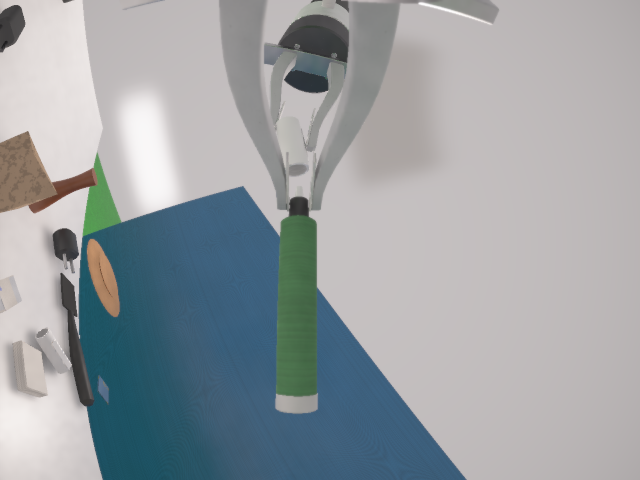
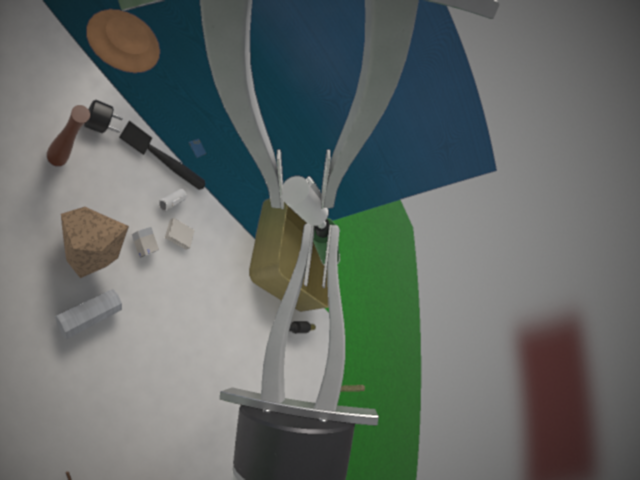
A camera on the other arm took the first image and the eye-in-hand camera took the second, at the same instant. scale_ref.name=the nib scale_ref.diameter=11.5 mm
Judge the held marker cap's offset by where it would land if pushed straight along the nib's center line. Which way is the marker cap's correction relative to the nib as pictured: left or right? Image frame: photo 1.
Right
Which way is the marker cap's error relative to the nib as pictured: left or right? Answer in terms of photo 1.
Left
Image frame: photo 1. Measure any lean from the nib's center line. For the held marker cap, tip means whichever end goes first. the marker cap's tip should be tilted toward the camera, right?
yes
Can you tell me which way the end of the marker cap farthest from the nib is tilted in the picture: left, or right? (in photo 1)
Left
